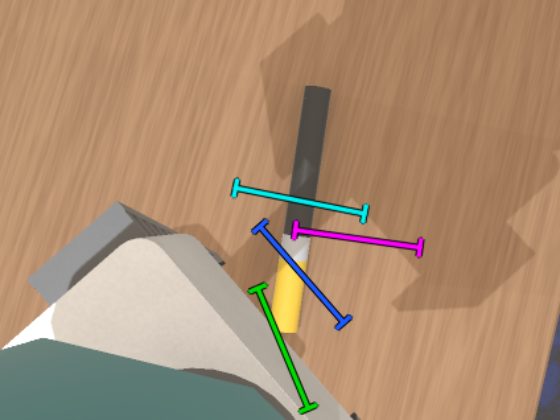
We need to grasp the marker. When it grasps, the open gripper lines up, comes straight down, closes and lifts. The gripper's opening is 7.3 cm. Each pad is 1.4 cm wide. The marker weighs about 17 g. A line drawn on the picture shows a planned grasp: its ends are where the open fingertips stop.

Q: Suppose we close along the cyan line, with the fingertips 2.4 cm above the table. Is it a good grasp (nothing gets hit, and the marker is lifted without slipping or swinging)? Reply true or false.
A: false
